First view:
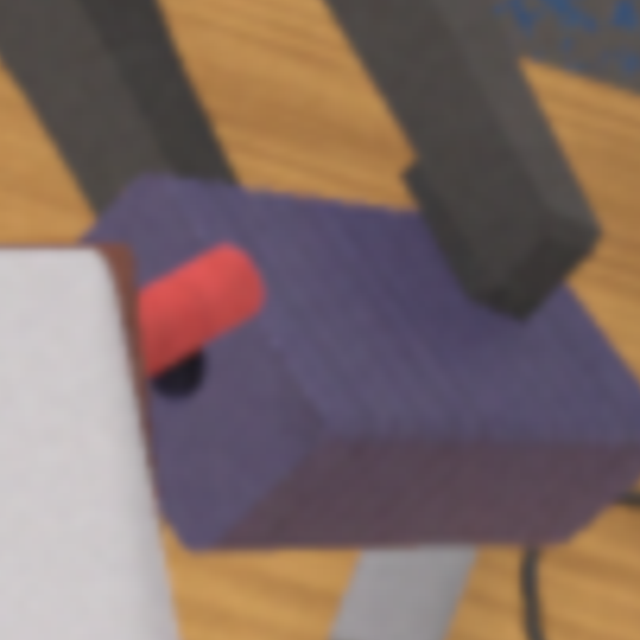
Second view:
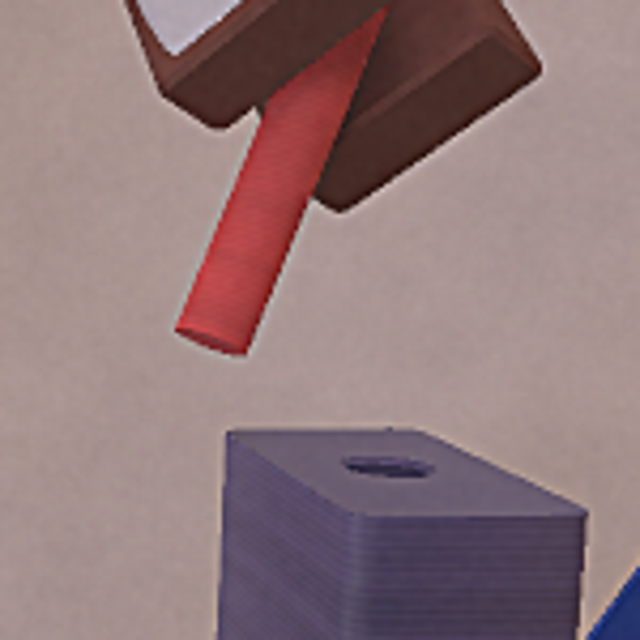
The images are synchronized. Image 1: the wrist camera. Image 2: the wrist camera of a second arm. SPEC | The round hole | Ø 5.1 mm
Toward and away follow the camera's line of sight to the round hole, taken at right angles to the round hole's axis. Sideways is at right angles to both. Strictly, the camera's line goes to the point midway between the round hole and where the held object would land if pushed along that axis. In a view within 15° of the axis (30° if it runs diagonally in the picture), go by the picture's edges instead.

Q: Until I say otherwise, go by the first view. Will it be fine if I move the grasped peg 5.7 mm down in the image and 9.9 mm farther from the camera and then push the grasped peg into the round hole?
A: Not yet. Swing the grasped peg's back end 25° up in the image and 10° closer to the camera, pivoting on its tip. Then make that move, and guide it straight in.
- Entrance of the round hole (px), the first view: [172, 364]
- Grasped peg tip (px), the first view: [233, 282]
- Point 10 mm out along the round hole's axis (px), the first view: [86, 359]
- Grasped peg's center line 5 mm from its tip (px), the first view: [182, 311]
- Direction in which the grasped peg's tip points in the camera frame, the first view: [0.71, -0.41, 0.58]
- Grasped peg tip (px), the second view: [210, 342]
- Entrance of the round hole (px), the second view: [387, 466]
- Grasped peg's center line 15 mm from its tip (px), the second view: [293, 139]
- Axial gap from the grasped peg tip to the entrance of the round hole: 8.0 mm
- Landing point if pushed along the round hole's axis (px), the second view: [205, 458]
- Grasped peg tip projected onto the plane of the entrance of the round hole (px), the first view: [299, 288]
